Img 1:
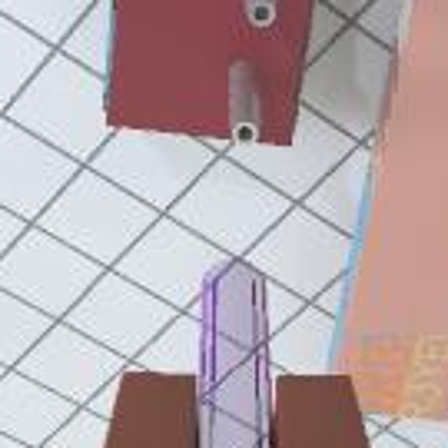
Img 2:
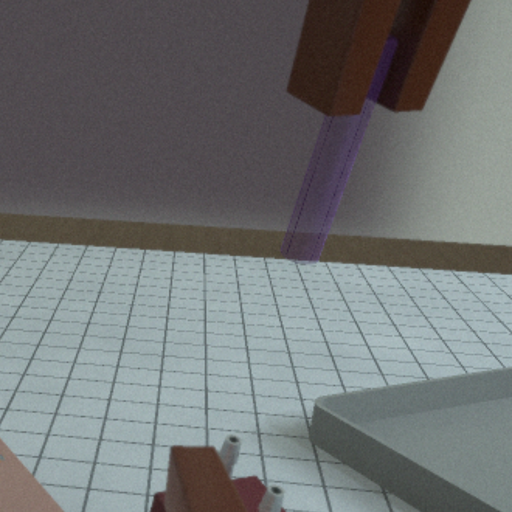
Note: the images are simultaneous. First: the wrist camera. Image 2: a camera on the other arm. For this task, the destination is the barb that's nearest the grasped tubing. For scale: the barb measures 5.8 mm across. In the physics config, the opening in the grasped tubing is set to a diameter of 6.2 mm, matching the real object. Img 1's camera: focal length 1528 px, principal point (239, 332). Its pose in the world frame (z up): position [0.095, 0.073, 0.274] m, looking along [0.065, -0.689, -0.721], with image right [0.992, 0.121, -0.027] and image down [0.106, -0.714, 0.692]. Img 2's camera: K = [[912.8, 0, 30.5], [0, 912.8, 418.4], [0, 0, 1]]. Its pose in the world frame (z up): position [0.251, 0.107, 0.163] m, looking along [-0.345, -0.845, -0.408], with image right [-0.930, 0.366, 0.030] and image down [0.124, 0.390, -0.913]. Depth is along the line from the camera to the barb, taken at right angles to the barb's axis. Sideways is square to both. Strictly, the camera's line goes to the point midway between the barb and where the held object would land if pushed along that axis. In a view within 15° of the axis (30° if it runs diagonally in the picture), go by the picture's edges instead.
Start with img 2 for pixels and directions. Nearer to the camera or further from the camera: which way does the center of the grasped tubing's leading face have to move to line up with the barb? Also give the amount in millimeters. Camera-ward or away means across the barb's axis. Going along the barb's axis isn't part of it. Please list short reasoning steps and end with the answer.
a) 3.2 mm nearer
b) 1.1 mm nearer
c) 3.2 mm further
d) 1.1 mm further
Img 2: leading end at (299, 255), barb at (233, 439)
Img 1: leading end at (233, 287), barb at (245, 134)
Let g be the gap along the axis, d the offset away from img 2's camera, and s the offset to the right in img 2
s ≈ 1.8 mm
In img 2 it looks 47.9 mm out along the axis: 0.82 g + 0.57 d = 47.9
In img 1 it looks -2.0 mm across the axis (right is positive): -0.75 d - 0.66 s = -2.0
Solving: g = 57.7 mm, d = 1.1 mm
Answer: b
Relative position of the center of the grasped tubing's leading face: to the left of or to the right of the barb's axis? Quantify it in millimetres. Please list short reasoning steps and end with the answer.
Leading end at (299, 255), barb at (233, 439)
Gap along the axis ≈ 57.6 mm
Pushed straight on, it lands at (240, 439)
Its miss has a component of 6.4 px to the right
Scale that way ≈ 3.62 px/mm
Offset = 6.4 / 3.62 = 1.8 mm
Answer: Right, 1.8 mm
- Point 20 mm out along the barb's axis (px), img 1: (245, 181)
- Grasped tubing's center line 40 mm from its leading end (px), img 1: (235, 434)
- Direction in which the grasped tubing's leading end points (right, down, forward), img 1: [-0.01, -0.47, 0.88]
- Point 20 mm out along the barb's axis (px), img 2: (251, 381)
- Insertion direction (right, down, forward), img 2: [-0.11, 0.80, 0.59]
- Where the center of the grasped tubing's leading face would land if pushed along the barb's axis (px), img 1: (234, 130)
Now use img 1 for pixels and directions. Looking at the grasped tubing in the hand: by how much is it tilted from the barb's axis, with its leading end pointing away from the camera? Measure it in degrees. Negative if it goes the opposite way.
2
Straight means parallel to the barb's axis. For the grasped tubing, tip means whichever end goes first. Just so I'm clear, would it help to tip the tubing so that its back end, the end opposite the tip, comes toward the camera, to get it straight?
No
